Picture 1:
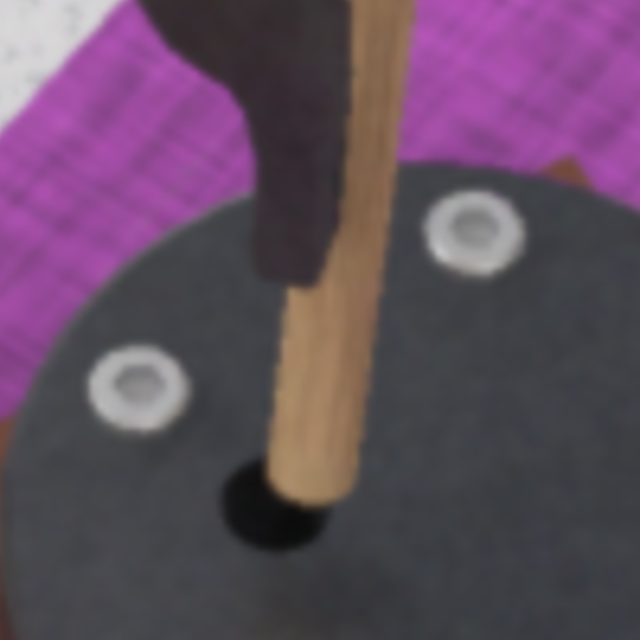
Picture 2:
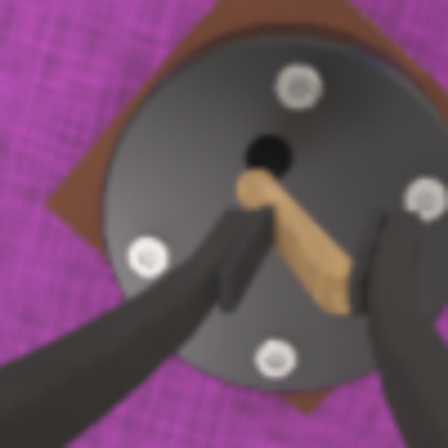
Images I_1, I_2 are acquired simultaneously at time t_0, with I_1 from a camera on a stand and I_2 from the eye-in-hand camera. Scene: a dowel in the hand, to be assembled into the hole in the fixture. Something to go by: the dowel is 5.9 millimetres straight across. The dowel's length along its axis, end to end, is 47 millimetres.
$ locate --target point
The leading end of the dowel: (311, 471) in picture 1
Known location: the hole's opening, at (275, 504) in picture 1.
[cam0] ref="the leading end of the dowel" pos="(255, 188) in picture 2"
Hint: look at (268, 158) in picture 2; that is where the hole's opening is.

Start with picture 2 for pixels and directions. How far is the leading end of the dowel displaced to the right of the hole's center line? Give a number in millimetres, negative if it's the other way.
-1.2
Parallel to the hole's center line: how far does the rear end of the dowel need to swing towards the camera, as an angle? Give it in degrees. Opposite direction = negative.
-5
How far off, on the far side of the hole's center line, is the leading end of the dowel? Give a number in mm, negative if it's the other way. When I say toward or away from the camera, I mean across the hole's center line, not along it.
2.9
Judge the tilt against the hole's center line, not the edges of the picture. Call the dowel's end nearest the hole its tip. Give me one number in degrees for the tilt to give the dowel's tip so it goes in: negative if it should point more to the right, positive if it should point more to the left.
-13°
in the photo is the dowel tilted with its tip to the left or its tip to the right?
left
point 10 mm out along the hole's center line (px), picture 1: (283, 427)
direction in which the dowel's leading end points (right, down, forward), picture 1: [-0.05, 0.75, 0.66]
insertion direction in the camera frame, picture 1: [-0.01, 0.57, 0.82]
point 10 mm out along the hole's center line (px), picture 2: (266, 174)
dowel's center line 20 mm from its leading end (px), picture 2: (284, 223)
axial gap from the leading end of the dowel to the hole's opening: 8.3 mm
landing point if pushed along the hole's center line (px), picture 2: (258, 174)
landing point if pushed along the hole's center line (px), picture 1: (304, 535)
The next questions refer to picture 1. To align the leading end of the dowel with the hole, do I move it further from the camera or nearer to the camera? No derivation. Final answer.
further
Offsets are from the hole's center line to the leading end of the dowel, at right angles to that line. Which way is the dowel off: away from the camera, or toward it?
toward
